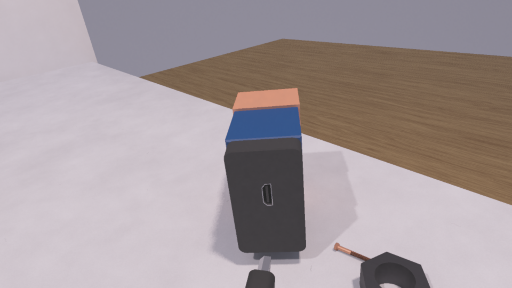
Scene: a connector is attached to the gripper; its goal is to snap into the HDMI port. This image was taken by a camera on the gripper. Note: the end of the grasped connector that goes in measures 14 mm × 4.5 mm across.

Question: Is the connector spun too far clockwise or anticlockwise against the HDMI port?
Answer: clockwise
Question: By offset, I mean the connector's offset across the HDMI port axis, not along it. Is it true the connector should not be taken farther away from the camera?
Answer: No
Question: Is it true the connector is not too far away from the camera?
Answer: Yes
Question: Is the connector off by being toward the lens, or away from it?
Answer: Toward the lens, 3.7 mm.
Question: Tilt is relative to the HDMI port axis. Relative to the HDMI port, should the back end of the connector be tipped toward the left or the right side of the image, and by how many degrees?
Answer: Toward the right side, 6 degrees
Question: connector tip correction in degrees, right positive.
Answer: -6
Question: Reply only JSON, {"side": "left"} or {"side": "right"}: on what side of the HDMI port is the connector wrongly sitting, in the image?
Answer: {"side": "right"}
